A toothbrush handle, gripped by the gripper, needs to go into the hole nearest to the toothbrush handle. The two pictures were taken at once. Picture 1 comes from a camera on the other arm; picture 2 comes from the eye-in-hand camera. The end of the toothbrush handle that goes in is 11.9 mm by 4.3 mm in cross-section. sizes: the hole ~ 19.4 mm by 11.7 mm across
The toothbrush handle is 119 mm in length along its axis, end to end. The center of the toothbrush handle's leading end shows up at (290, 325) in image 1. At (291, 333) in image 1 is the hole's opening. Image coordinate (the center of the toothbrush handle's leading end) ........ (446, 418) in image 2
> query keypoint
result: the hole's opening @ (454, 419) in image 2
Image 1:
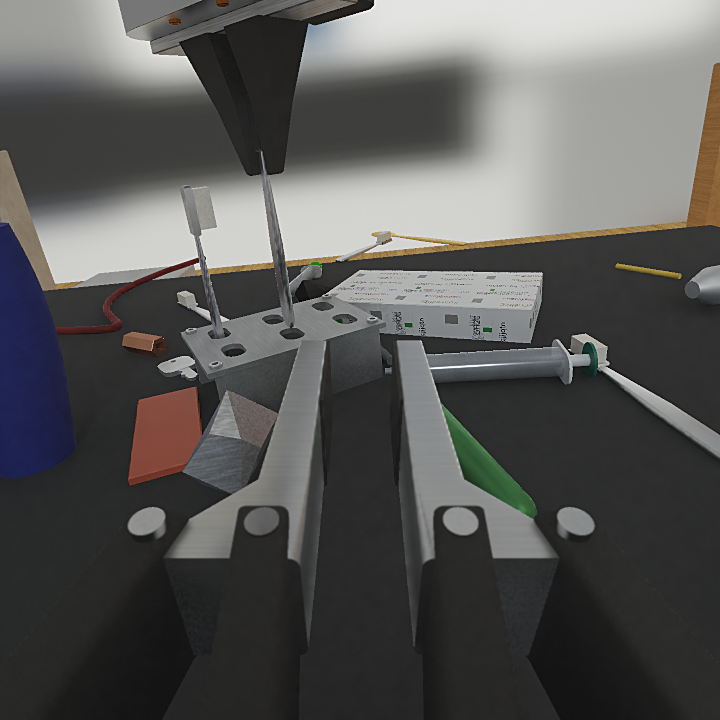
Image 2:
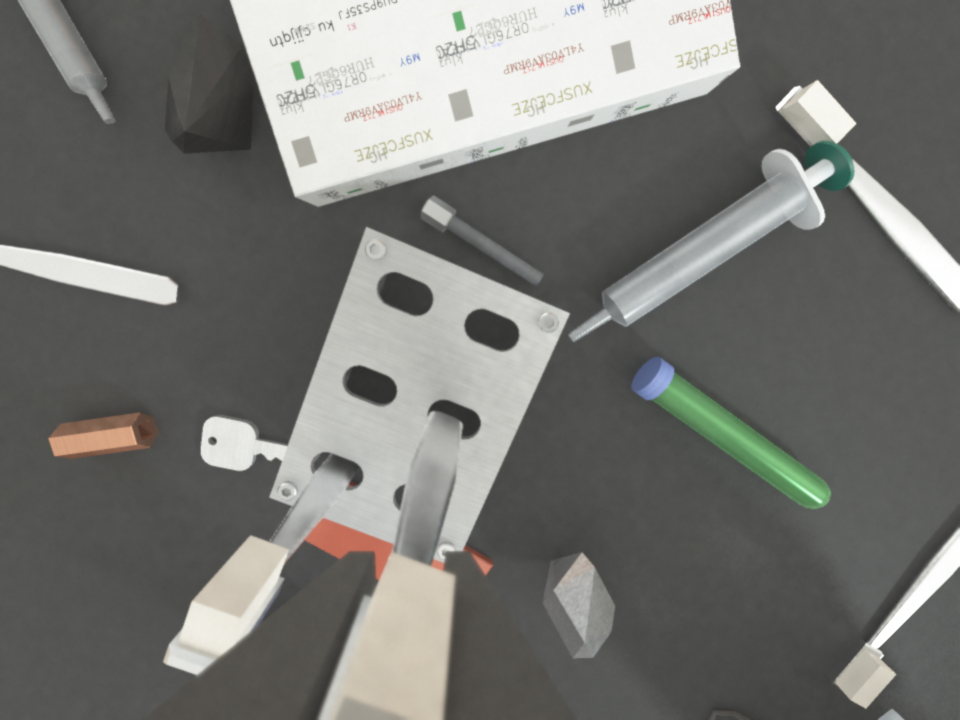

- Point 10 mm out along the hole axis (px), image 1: (289, 317)
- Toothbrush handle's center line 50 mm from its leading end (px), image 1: (275, 238)
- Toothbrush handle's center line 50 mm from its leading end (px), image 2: (430, 482)
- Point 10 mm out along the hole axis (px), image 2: (452, 429)
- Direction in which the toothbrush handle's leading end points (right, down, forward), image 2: [0.00, -0.18, 0.98]
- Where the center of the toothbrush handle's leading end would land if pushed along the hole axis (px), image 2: (447, 414)
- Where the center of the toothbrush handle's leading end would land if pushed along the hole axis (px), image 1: (291, 331)
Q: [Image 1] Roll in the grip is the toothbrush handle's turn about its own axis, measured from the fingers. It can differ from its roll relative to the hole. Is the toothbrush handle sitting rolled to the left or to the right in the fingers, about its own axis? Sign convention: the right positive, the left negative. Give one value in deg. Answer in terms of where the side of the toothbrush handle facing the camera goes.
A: -23
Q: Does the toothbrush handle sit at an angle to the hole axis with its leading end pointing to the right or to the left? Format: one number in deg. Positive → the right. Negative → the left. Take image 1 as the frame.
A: 0
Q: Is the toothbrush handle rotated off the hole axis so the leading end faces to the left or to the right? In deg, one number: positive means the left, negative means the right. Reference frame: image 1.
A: 0
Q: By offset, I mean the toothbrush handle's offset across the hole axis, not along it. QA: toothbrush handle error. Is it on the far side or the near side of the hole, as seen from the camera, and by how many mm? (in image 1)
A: Far side, 3 mm
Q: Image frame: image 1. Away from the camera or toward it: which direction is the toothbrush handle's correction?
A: Toward the camera.
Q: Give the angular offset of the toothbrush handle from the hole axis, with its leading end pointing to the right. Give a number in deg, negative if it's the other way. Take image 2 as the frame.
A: 0
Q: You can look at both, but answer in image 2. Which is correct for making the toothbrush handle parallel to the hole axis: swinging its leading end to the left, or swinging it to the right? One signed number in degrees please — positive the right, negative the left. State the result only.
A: 0
